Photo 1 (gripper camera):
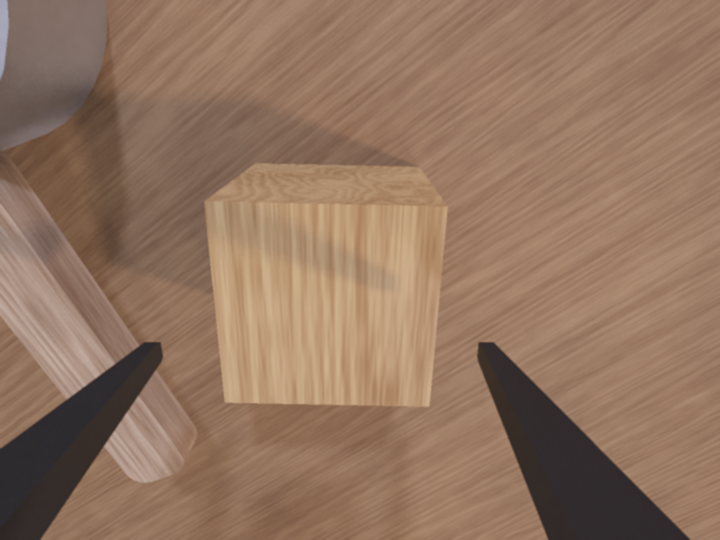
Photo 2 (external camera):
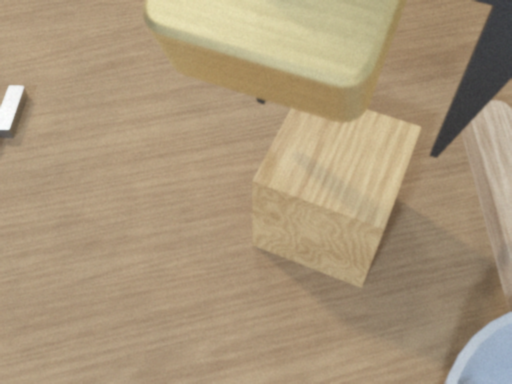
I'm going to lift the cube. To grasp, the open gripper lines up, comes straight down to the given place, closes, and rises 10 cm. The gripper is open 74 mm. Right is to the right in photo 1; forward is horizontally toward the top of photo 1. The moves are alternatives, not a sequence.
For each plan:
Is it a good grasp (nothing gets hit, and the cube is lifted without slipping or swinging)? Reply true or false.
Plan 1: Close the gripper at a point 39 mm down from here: true
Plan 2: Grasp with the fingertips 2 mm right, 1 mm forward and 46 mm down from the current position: true
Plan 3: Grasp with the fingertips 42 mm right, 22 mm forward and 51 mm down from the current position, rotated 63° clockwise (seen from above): false
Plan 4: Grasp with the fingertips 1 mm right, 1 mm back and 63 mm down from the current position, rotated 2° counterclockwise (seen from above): true
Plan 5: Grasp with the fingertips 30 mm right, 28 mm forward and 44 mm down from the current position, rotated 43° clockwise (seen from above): false
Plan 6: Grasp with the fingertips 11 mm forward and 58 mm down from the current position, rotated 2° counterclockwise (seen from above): true
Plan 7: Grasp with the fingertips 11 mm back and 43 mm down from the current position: true
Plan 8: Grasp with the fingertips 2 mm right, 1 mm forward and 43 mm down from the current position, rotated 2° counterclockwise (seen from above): true
